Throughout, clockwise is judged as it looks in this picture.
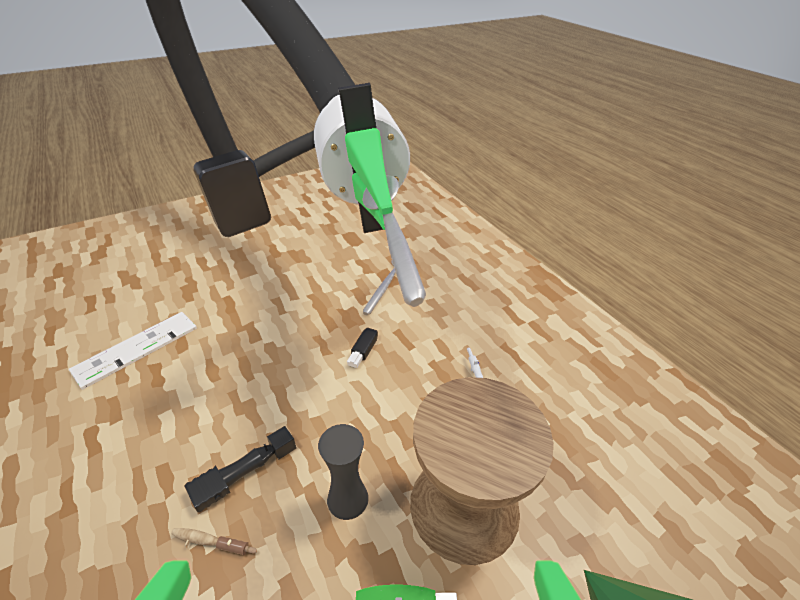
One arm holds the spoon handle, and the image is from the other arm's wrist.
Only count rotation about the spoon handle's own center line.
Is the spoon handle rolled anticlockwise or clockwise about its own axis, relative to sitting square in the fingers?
anticlockwise
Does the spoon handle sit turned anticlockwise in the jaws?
yes
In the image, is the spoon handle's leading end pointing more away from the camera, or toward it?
toward
